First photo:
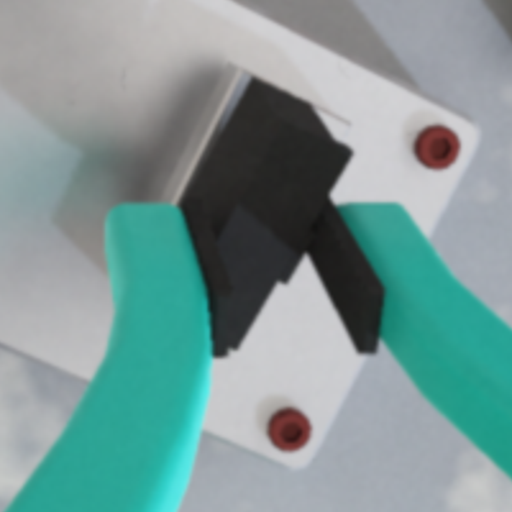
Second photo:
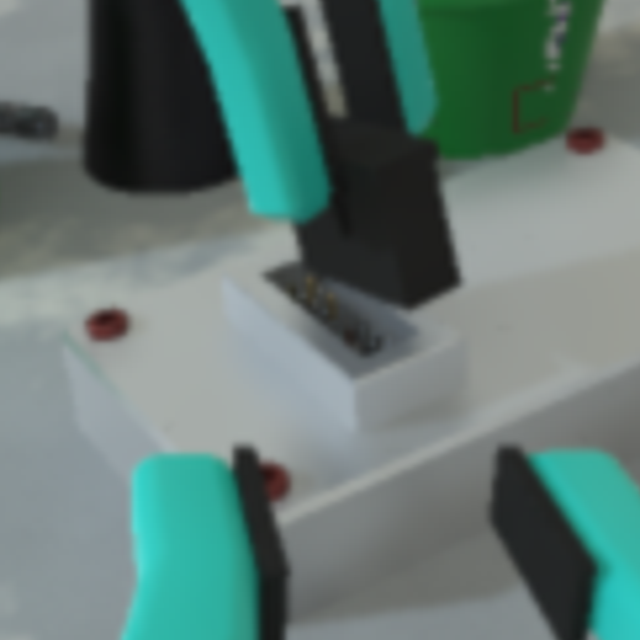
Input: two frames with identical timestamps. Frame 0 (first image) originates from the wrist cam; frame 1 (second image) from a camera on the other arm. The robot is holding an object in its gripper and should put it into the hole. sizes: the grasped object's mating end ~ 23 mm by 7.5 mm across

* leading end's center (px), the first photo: [232, 175]
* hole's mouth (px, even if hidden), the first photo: [238, 213]
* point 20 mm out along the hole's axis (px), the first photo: [279, 253]
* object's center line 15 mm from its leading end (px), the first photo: [255, 231]
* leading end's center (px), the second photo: [380, 278]
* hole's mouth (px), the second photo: [337, 302]
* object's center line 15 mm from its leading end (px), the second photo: [350, 157]
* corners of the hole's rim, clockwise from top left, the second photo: [259, 273], [315, 252], [422, 333], [362, 358]
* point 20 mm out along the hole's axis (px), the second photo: [324, 148]
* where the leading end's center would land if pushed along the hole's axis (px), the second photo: [381, 305]
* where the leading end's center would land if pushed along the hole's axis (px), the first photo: [225, 170]

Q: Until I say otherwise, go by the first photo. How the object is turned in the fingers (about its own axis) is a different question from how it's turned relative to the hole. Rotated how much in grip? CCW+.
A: -25°

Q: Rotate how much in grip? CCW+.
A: +25°

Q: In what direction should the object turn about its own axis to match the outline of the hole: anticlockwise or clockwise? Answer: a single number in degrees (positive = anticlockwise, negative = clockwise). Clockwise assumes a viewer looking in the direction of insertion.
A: -1

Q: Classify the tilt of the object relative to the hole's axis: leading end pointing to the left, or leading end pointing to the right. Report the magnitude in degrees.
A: right, 2 degrees

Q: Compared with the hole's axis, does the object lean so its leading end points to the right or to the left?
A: right

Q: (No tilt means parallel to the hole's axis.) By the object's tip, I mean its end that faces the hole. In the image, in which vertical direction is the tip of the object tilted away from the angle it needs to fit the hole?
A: Up

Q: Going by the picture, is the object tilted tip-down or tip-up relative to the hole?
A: tip-up

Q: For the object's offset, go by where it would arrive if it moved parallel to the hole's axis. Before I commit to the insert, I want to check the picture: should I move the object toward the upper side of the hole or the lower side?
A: Move it toward the lower side in the picture.

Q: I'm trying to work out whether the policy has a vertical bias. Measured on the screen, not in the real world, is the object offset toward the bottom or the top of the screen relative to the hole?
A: Top

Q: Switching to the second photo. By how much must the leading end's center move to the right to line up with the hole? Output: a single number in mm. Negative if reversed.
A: -5.2

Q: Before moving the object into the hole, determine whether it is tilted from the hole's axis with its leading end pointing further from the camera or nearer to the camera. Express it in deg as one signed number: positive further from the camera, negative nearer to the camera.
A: -8

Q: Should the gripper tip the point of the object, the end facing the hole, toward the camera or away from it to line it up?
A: Away from it
